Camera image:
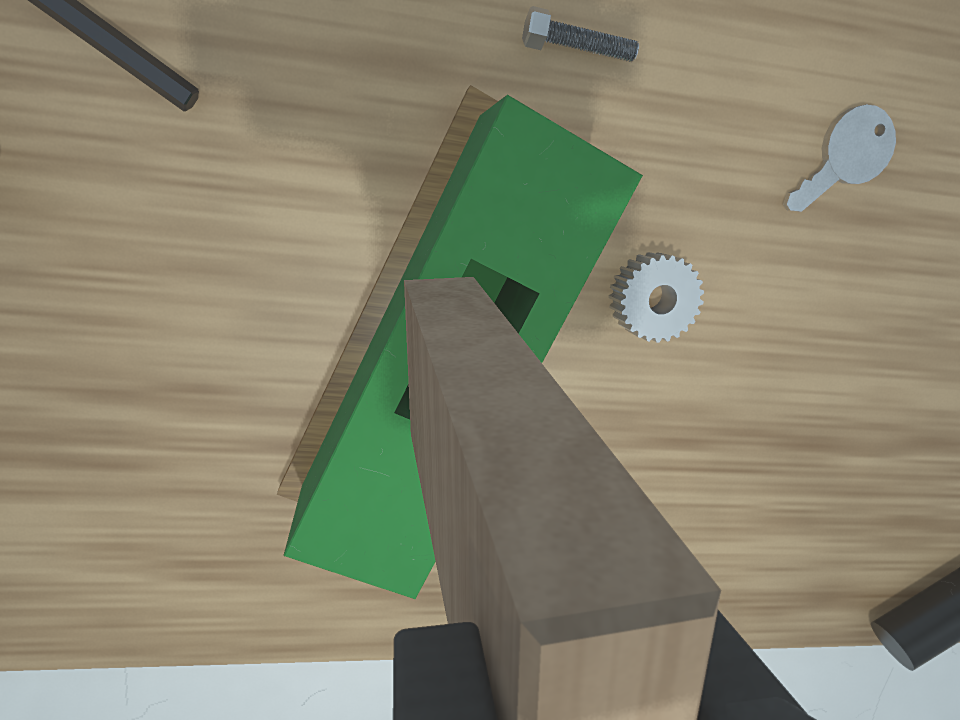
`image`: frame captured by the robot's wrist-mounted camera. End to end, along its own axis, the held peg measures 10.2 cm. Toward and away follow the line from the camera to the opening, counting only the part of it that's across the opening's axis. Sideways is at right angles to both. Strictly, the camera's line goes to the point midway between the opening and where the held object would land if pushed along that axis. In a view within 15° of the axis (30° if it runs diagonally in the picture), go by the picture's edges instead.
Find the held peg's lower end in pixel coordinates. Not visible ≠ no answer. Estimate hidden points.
x=440, y=357
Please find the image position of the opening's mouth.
x=466, y=353
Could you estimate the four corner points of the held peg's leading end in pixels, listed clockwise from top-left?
x=409, y=283, x=467, y=280, x=468, y=423, x=415, y=428
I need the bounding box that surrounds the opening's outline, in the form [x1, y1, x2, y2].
[393, 258, 539, 441]
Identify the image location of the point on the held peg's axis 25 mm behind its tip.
x=457, y=402
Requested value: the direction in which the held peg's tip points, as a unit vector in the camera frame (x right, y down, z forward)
[-0.20, -0.36, 0.91]
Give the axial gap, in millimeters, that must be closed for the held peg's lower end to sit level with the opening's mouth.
4 mm
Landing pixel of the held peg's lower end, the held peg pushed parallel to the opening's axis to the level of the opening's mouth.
x=438, y=352
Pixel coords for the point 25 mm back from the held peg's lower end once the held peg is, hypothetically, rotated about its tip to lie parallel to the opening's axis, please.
x=452, y=390
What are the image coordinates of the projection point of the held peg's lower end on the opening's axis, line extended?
x=468, y=358
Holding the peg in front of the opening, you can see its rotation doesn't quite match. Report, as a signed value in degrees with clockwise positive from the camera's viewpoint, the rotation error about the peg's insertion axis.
-28 degrees
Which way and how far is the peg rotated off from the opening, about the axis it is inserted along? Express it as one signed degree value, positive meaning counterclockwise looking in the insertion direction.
+28°
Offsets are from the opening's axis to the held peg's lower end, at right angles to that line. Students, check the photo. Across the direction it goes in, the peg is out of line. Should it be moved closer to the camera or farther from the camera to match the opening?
Farther
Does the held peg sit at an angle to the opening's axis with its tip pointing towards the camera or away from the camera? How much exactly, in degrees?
7 degrees towards
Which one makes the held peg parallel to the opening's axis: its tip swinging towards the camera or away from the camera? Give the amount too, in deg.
7 degrees away
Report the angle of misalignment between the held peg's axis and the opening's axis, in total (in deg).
7
